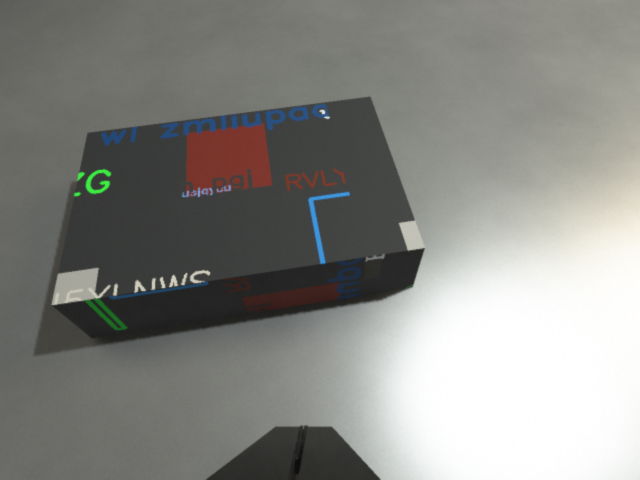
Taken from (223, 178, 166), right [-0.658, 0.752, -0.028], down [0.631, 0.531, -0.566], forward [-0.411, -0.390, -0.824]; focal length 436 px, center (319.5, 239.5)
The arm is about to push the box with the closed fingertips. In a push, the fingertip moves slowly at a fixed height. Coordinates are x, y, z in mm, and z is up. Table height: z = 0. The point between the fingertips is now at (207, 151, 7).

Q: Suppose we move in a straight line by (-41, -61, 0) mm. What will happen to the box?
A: It slides along with almost no turn.
